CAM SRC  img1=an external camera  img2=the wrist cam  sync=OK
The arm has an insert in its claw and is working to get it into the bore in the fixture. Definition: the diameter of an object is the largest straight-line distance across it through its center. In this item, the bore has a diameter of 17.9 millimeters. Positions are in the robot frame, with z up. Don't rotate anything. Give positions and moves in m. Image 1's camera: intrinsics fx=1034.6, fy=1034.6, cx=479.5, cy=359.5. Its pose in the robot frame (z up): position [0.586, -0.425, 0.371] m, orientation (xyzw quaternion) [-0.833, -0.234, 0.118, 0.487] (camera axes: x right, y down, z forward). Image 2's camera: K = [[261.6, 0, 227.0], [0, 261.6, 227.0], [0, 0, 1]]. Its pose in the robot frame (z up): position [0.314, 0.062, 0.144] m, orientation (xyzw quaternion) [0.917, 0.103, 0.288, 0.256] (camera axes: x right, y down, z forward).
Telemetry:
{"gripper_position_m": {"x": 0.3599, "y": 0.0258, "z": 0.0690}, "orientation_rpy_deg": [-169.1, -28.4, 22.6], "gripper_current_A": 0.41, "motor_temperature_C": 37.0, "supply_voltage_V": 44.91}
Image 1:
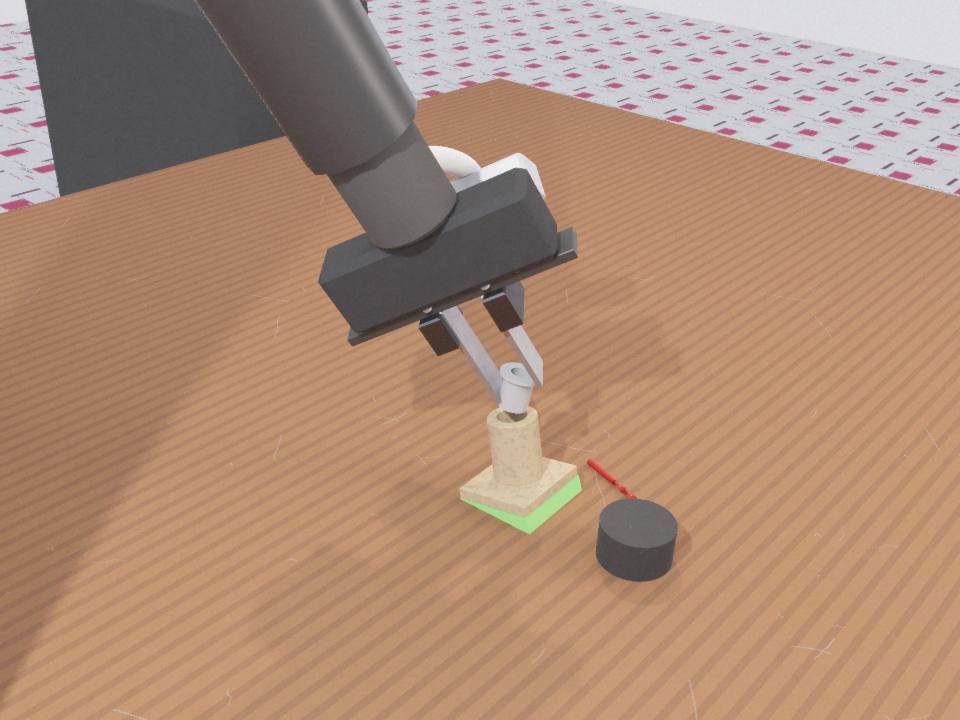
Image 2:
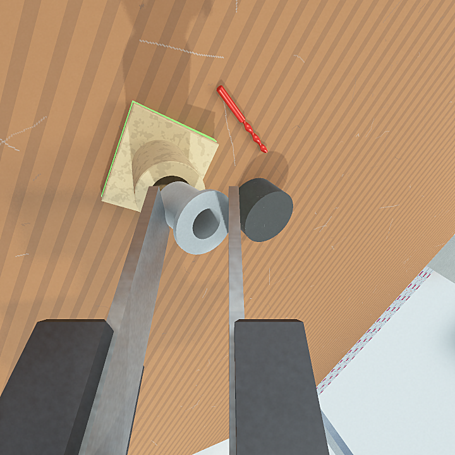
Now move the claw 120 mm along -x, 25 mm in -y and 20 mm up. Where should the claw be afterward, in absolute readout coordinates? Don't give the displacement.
{"x": 0.2399, "y": 0.0008, "z": 0.0890}
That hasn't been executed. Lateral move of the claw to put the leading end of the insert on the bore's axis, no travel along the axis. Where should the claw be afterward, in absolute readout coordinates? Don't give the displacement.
{"x": 0.3591, "y": 0.0257, "z": 0.0688}
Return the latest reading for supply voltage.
44.91 V
